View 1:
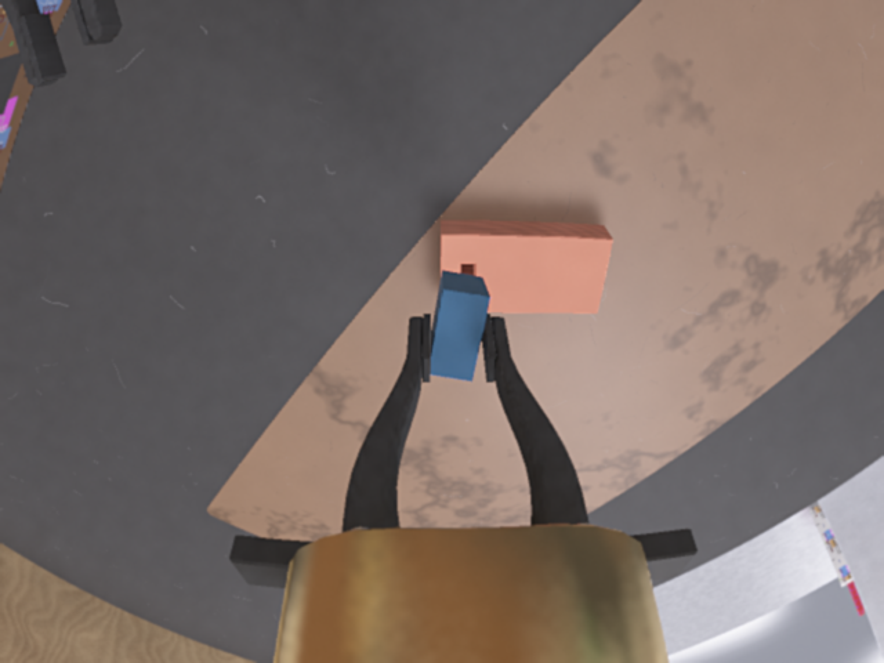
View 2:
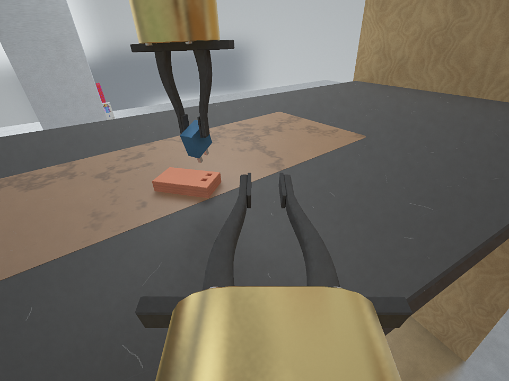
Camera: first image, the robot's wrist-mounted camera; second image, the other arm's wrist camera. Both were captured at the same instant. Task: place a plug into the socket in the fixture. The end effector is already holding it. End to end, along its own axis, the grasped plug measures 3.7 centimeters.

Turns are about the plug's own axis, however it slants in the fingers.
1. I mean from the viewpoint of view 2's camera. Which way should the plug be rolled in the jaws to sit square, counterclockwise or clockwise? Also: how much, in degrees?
counterclockwise, 10 degrees

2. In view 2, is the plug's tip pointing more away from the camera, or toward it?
away

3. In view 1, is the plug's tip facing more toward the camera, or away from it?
away

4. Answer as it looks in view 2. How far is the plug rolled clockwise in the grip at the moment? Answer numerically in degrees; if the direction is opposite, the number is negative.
+10

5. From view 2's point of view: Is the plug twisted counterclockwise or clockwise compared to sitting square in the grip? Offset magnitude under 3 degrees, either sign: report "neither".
clockwise
